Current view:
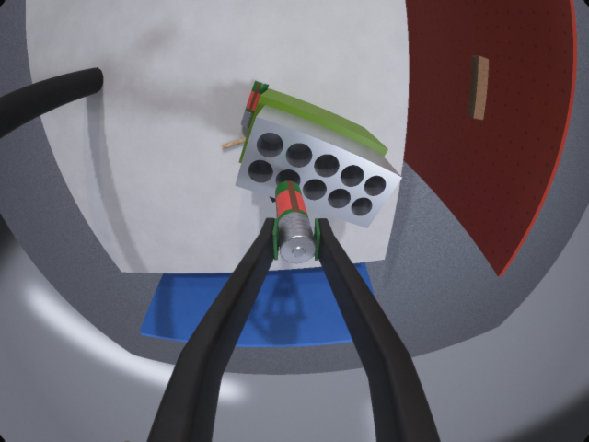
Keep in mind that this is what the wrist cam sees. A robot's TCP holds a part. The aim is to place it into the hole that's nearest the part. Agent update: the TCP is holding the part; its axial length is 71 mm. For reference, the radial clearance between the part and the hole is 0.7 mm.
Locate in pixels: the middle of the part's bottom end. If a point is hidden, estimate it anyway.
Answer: x=287, y=192
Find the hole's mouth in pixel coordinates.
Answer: x=288, y=180
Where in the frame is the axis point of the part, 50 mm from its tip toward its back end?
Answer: x=294, y=229
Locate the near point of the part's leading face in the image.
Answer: x=288, y=180
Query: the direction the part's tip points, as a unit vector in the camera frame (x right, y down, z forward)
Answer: [-0.11, -0.57, 0.81]
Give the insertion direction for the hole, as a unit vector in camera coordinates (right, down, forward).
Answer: [-0.01, -0.61, 0.79]
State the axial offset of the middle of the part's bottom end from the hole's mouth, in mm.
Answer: 20.9 mm
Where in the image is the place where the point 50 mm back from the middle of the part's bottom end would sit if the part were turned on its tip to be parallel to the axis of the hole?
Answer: x=286, y=232
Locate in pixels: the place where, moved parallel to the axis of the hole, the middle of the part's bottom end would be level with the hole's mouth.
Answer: x=288, y=180
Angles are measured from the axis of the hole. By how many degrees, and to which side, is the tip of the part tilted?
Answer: 5° to the left
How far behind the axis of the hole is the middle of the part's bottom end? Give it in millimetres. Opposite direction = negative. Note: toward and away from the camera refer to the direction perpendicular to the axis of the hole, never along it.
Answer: -0.2
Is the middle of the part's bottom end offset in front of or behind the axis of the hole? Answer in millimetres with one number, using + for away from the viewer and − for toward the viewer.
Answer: -0.2
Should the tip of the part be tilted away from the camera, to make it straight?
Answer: No
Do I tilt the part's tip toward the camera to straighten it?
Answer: Yes.
